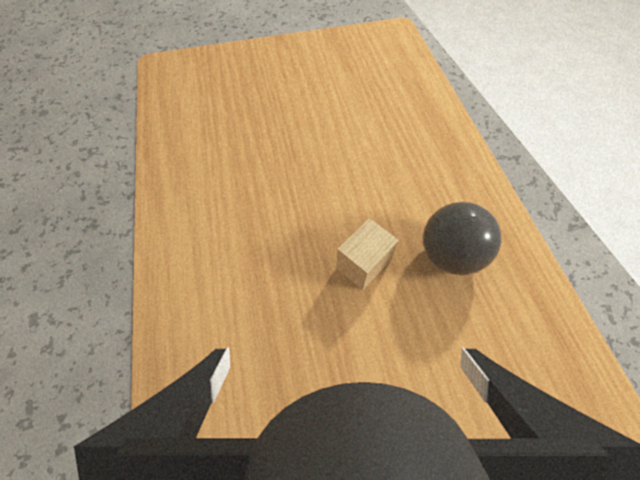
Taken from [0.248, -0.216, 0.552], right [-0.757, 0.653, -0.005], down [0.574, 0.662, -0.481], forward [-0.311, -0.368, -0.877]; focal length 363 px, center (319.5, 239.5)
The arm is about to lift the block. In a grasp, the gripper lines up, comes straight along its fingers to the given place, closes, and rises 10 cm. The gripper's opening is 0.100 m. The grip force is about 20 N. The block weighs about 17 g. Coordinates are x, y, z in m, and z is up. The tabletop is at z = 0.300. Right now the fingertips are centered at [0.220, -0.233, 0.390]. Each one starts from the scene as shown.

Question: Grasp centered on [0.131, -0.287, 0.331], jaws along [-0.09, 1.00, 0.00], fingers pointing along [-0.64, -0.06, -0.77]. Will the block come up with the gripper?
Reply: Yes

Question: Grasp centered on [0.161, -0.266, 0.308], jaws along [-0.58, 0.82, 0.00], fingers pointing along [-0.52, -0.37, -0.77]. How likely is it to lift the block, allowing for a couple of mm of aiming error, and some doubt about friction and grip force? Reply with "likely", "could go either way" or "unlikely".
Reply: unlikely

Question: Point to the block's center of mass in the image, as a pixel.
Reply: [366, 254]

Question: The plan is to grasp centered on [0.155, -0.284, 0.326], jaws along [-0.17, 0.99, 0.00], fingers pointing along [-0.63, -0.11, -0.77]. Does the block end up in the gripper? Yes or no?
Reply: Yes

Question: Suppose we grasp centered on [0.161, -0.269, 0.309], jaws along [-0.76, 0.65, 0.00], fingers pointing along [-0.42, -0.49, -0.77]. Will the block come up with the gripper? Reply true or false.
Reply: false

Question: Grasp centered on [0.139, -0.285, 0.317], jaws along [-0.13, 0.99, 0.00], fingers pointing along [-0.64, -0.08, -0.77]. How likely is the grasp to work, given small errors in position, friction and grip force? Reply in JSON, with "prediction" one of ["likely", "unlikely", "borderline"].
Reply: {"prediction": "likely"}

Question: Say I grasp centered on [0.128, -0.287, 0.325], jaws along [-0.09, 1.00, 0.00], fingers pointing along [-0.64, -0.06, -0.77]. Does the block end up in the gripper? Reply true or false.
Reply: true

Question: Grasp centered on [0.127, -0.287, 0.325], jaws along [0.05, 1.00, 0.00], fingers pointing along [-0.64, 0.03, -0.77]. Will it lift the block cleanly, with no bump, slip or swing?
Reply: Yes.

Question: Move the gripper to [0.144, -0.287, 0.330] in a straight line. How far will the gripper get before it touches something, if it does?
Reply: About 0.094 m

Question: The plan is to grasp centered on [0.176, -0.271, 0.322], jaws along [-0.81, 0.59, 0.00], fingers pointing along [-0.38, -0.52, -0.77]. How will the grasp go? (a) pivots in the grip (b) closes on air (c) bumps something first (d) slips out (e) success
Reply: b

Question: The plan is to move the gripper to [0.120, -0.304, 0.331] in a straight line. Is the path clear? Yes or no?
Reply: No

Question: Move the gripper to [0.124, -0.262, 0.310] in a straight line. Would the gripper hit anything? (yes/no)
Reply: yes

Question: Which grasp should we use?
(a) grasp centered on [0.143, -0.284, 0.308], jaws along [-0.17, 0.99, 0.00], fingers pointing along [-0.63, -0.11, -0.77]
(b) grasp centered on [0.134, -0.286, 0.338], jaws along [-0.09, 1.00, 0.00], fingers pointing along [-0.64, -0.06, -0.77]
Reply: (a)
